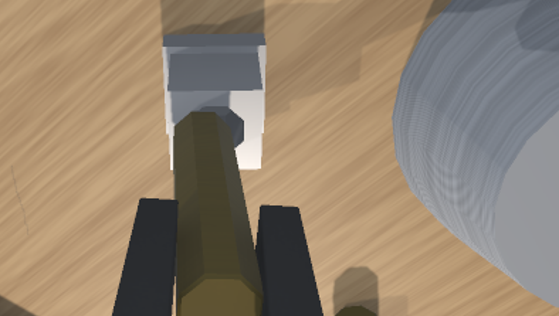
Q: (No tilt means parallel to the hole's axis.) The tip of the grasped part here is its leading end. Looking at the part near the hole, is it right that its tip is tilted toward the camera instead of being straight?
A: No
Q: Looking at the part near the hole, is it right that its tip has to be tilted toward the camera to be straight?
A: Yes
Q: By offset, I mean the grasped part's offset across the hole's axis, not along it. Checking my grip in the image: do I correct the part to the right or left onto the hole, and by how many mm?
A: Right, 3 mm
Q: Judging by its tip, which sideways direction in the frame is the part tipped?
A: Left
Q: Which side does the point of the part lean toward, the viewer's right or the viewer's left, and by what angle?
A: The viewer's left, 3°
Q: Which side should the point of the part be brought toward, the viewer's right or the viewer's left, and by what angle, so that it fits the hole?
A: The viewer's right, 3°
